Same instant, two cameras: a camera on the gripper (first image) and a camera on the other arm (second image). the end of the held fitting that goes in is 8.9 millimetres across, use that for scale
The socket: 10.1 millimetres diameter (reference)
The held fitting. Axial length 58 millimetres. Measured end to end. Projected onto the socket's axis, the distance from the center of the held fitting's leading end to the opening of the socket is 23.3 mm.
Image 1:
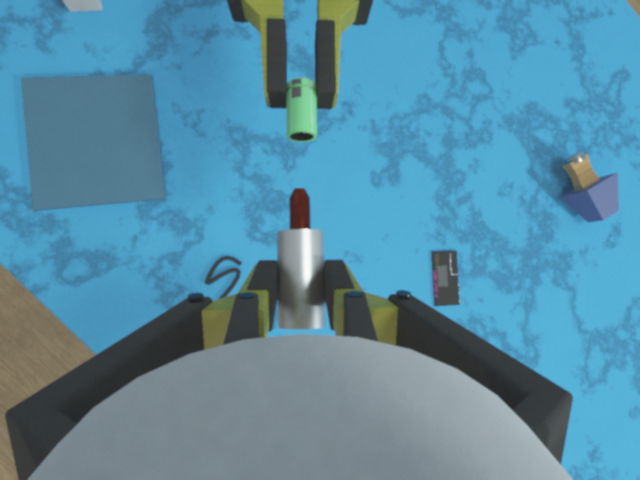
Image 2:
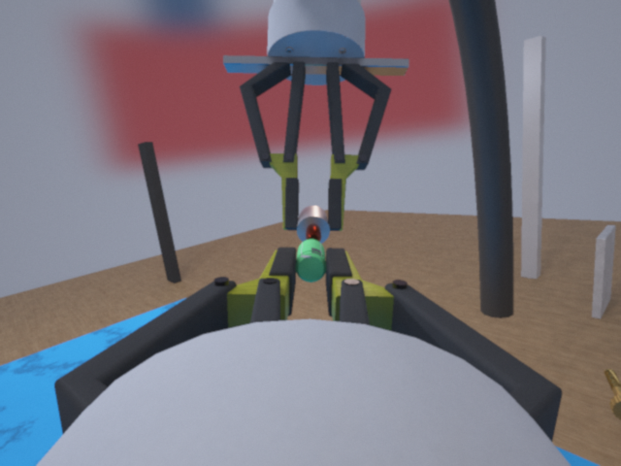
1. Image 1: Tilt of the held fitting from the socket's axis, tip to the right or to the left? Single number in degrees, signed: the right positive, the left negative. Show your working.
Tip at [299, 189]
50 mm back along its center line: [301, 307]
If it were straight, that would be at [300, 307]
The difference has a component of 1.1 px to the right
At about 2.42 px/mm, that's 1.1 / 2.42 = 0.5 mm
Its tail end leans asin(0.5 / 50) = 1° that way, so its tip points to the left
Answer: -1

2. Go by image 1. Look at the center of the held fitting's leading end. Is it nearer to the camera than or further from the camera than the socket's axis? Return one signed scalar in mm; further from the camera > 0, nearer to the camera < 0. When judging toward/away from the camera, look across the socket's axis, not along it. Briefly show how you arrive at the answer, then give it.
Image 1: tip at [299, 189], socket at [301, 136]
Image 2: tip at [313, 238], socket at [311, 252]
Let g be the gap along the axis, d the offset away from image 1's camera, and s the offset to the right in image 1
s ≈ -1.2 mm
In image 1 it looks 21.4 mm out along the axis: 0.93 g + 0.36 d = 21.4
In image 2 it looks 7.6 mm out along the axis: 0.28 g - 0.96 d = 7.6
Solving: g = 23.4 mm, d = -1.1 mm
Answer: -1.1

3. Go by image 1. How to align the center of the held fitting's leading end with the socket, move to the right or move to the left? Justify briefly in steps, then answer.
Tip at [299, 189], socket at [301, 136]
Gap along the axis ≈ 23.3 mm
Pushed straight in, it lands at [299, 135]
Its miss has a component of 2.8 px to the left
Scale that way ≈ 2.31 px/mm
Offset = 2.8 / 2.31 = 1.2 mm
Answer: Right

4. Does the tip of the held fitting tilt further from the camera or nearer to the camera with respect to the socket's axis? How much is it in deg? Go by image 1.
0°
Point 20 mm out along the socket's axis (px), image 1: [302, 181]
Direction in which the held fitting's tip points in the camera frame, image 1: [-0.02, -1.00, 0.09]
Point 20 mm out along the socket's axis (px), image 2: [311, 241]
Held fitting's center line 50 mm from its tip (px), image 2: [312, 220]
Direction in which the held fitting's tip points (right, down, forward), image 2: [0.01, 0.24, -0.97]
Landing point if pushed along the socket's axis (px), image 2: [313, 250]

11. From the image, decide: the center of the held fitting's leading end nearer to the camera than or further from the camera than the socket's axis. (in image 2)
Nearer
